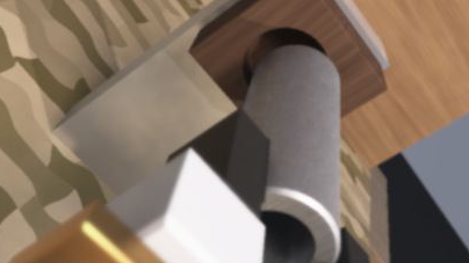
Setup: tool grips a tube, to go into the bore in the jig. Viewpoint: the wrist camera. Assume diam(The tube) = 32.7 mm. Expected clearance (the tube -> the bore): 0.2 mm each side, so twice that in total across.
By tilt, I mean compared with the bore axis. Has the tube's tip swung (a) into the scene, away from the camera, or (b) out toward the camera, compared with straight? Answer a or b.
b
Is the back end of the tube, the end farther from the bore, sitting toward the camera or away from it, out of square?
Away from it
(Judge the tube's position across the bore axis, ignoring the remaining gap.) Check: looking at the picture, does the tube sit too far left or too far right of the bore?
Too far right
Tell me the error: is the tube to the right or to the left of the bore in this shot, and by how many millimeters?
To the right, 4 millimeters
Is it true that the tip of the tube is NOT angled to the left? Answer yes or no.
yes
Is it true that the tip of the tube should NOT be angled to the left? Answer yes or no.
no
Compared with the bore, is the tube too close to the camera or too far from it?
Too far
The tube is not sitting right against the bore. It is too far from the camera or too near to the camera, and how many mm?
Too far from the camera, by 3 mm.
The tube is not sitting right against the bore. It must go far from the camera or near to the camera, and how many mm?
Near to the camera, by 3 mm.
